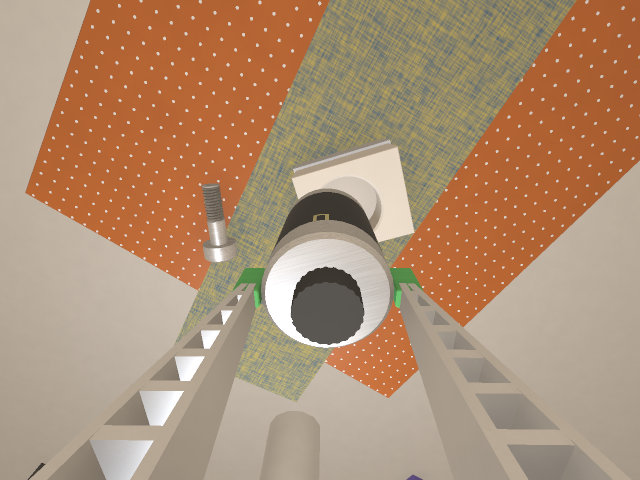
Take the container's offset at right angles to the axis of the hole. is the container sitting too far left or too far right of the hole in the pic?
too far left
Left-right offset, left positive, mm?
19 mm
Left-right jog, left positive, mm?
-19 mm
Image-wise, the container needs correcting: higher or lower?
Lower
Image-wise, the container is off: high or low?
High
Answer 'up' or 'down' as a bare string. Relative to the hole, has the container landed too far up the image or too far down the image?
up
